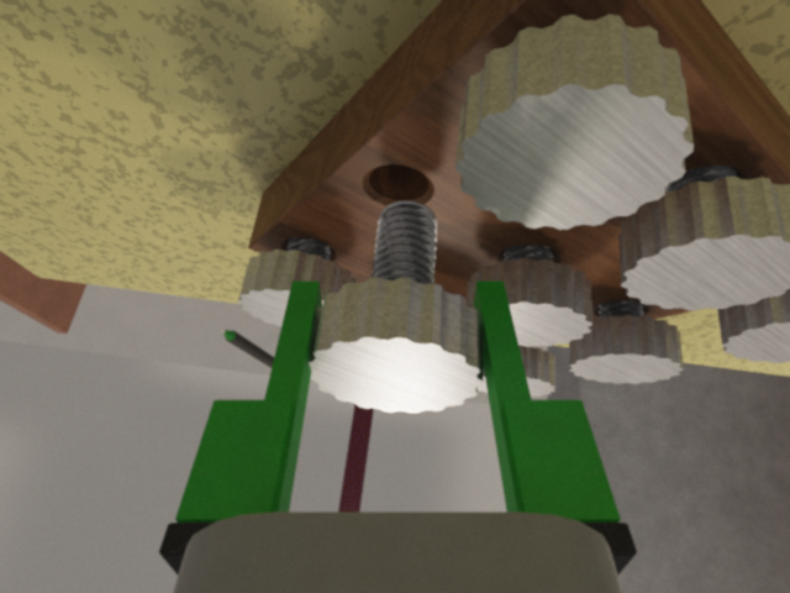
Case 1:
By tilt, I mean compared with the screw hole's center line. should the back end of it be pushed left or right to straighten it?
left
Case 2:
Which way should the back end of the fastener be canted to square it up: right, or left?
It should be canted left.
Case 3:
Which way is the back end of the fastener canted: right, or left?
It's canted right.
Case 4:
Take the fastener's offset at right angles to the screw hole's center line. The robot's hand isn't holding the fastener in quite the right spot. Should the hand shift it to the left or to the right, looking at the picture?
It should shift it to the left.
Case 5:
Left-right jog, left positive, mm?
4.8 mm
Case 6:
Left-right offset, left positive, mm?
-4.8 mm
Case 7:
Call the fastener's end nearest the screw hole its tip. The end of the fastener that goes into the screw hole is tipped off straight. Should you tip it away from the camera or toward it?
toward
